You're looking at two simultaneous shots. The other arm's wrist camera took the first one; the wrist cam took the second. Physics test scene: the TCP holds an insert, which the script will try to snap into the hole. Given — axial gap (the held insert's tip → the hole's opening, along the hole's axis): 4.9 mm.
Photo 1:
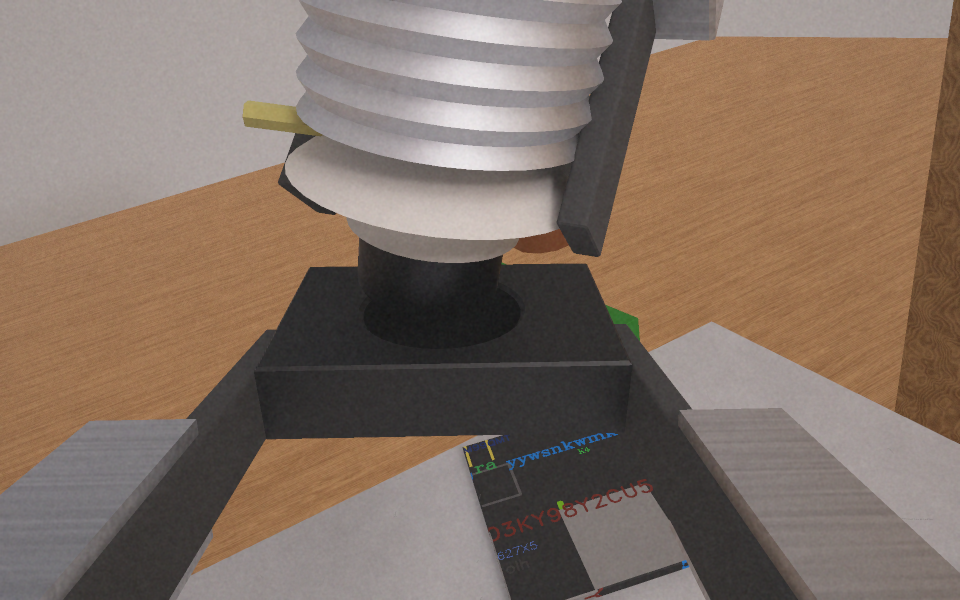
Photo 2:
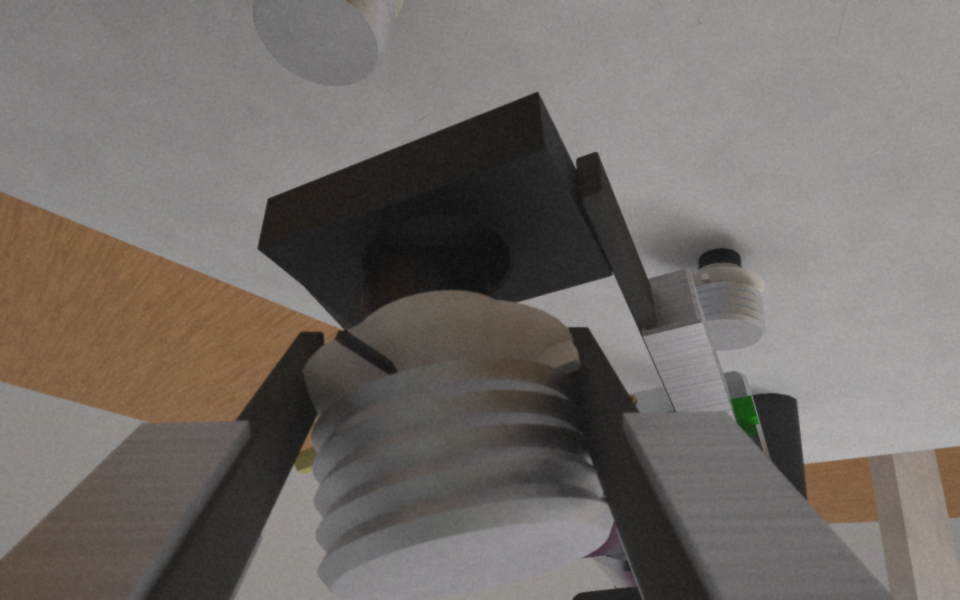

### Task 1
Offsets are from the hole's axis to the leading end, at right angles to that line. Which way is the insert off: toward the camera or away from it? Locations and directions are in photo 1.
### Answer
Away from the camera, 1 mm.
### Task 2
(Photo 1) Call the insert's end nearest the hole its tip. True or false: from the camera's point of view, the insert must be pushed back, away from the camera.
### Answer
False
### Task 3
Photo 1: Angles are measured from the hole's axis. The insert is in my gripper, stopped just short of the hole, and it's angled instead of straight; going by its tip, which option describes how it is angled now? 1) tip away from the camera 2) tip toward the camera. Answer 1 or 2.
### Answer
1
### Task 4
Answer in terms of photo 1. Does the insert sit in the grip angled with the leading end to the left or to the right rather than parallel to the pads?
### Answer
Left
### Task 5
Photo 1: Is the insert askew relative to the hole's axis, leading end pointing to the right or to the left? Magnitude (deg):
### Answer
Left, 8 degrees
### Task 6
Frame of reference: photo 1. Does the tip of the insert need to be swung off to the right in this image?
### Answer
Yes.
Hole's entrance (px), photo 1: [442, 306]
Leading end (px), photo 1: [427, 284]
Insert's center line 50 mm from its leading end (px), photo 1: [455, 36]
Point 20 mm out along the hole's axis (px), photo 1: [439, 218]
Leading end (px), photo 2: [424, 283]
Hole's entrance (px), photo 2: [438, 265]
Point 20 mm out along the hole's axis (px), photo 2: [437, 339]
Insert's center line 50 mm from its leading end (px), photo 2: [460, 496]
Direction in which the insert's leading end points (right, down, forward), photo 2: [-0.18, -0.82, 0.54]
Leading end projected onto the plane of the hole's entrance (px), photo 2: [424, 266]
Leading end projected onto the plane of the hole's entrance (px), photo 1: [428, 305]
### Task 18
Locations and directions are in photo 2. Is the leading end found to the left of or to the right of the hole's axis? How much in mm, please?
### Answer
Left, 3 mm
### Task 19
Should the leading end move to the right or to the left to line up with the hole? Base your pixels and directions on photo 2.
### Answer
Right
